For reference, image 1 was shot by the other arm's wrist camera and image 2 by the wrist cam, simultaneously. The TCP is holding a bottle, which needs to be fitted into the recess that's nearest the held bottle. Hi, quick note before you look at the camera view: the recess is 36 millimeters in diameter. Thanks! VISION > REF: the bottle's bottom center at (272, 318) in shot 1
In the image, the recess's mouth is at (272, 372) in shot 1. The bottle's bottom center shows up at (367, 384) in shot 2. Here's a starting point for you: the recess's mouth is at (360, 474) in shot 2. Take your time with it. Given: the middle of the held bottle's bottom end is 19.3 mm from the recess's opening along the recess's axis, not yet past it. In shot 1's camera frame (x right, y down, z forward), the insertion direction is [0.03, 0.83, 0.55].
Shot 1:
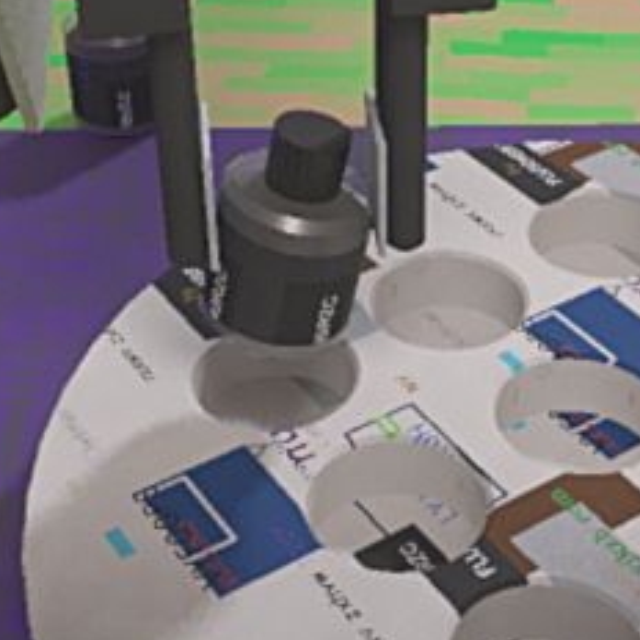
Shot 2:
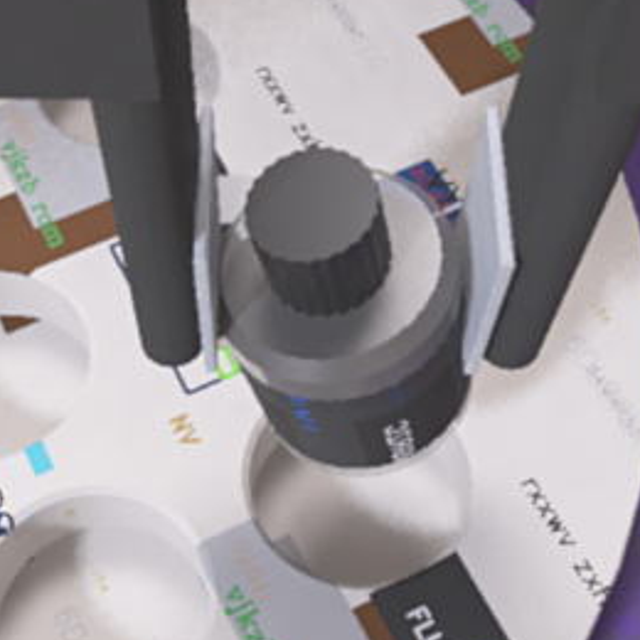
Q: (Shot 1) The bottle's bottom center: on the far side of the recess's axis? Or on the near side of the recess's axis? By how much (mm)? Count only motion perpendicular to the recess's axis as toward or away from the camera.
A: near side, 6.2 mm
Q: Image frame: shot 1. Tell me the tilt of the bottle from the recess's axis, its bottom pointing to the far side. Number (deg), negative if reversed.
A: -1
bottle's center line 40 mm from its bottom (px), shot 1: (308, 154)
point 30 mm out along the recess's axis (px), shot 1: (266, 259)
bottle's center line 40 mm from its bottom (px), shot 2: (319, 231)
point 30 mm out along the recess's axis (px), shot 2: (377, 389)
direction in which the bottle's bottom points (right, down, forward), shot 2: [0.22, 0.42, 0.88]
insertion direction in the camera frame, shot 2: [0.00, 0.43, 0.90]
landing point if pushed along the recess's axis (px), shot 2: (358, 438)
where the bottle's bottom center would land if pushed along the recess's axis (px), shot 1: (276, 390)
